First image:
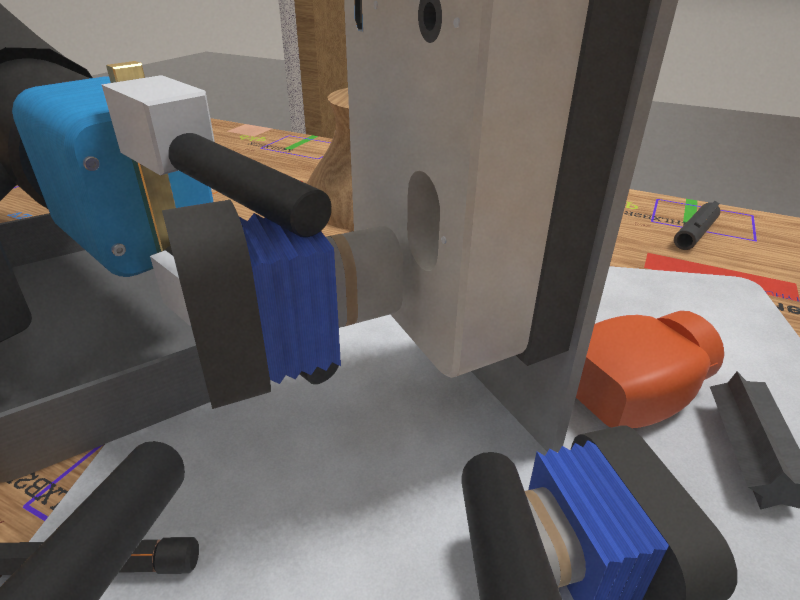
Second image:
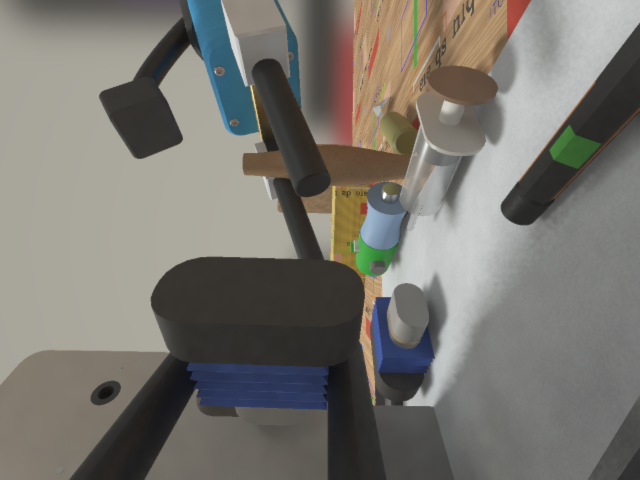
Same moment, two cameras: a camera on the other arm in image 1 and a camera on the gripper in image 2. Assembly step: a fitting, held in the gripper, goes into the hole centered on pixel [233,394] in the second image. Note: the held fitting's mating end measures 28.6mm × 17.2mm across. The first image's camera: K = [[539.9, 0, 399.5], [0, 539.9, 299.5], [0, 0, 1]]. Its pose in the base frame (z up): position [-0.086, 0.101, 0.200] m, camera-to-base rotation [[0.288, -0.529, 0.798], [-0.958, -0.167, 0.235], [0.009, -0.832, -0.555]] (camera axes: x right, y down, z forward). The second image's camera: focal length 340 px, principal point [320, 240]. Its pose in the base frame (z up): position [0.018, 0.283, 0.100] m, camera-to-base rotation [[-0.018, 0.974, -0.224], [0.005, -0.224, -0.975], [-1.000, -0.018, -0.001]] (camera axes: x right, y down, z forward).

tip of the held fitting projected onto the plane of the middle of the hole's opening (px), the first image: [409, 265]
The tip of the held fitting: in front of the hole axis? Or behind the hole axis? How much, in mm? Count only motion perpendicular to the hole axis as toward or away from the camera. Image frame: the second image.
12.0 mm in front
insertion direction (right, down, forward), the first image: [0.89, -0.25, 0.39]
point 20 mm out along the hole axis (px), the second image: [227, 363]
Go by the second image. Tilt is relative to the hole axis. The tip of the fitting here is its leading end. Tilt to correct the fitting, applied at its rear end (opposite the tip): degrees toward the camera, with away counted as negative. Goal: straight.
-2.1°
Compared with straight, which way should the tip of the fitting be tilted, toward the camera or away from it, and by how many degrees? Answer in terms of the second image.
Toward the camera, 2.1°
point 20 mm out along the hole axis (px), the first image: [357, 237]
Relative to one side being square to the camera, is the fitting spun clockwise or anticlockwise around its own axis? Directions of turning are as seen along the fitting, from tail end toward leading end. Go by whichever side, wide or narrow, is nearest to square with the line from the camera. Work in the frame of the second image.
clockwise
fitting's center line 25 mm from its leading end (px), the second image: [268, 362]
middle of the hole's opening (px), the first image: [422, 222]
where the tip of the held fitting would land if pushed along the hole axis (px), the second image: [274, 412]
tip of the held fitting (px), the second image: [273, 402]
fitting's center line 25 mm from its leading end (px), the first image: [312, 287]
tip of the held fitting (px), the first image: [391, 269]
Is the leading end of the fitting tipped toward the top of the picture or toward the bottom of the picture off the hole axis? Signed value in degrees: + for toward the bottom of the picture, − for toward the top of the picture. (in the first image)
1.2
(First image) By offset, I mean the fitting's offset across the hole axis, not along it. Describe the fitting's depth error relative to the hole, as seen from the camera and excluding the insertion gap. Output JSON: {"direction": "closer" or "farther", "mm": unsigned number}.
{"direction": "farther", "mm": 15.0}
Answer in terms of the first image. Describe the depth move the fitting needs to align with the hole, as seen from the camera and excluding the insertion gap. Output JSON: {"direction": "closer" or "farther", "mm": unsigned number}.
{"direction": "closer", "mm": 15.0}
